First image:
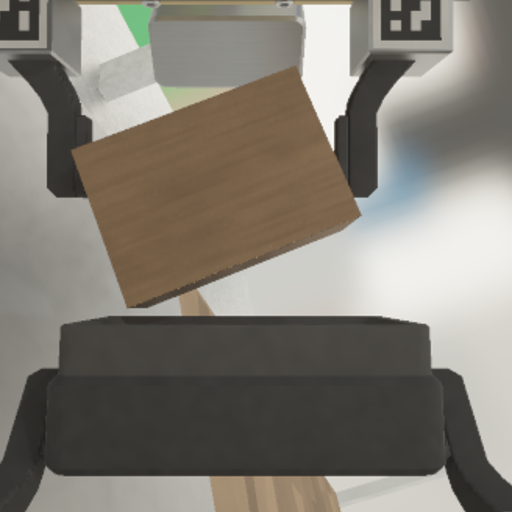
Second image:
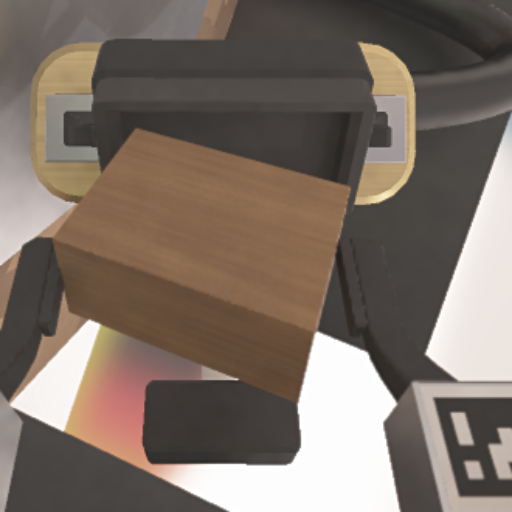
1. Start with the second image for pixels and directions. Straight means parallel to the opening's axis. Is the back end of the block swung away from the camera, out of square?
No
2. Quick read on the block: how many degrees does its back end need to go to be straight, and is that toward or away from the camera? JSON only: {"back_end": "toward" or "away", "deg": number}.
{"back_end": "away", "deg": 3}
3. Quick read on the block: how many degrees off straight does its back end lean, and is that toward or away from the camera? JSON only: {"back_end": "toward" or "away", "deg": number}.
{"back_end": "toward", "deg": 3}
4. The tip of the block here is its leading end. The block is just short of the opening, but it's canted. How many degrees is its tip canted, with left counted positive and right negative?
-21°
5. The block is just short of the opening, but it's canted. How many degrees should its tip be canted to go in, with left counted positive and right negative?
+21°
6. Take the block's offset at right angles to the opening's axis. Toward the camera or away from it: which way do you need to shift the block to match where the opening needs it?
Away
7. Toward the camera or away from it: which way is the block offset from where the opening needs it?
Toward
